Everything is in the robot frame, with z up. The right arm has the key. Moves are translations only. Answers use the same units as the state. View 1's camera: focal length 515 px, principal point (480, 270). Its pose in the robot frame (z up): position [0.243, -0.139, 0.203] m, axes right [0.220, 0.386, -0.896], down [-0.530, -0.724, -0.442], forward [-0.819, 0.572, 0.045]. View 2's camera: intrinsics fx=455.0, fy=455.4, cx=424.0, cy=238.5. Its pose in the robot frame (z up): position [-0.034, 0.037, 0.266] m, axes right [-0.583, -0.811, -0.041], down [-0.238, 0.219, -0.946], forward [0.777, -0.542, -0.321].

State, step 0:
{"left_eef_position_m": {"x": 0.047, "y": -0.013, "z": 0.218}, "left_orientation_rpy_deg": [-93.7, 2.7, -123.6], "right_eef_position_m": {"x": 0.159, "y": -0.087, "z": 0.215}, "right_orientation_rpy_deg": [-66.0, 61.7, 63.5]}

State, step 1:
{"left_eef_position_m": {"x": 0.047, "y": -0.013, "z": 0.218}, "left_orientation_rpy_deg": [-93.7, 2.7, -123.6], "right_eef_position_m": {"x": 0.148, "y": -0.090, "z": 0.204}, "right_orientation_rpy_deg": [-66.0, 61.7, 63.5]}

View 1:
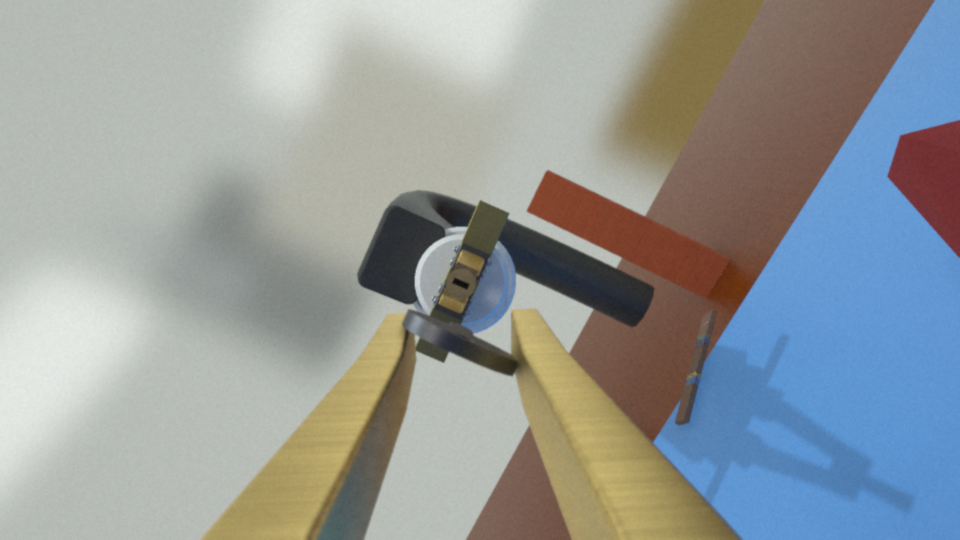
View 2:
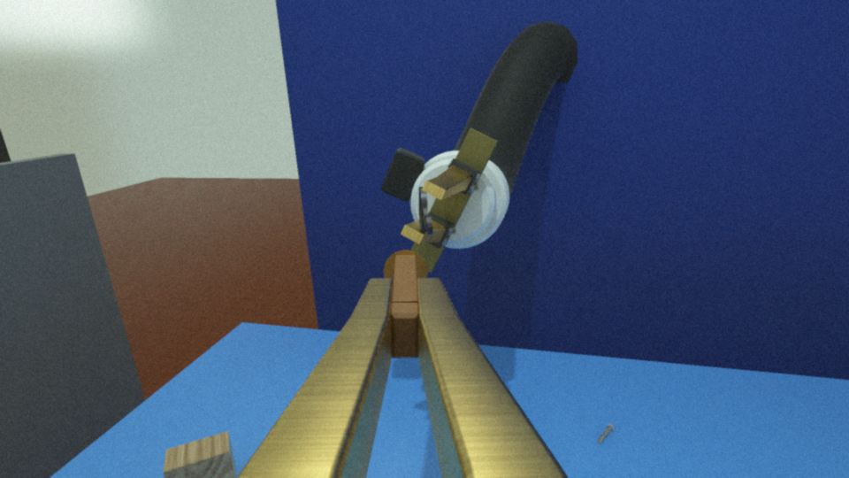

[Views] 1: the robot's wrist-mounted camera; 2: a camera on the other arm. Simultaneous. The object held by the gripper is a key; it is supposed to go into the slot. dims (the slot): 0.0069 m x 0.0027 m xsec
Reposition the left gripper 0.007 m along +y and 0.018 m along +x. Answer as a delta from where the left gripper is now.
{"x": 0.018, "y": 0.007, "z": 0.000}
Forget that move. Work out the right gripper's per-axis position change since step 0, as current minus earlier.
{"x": -0.011, "y": -0.003, "z": -0.011}
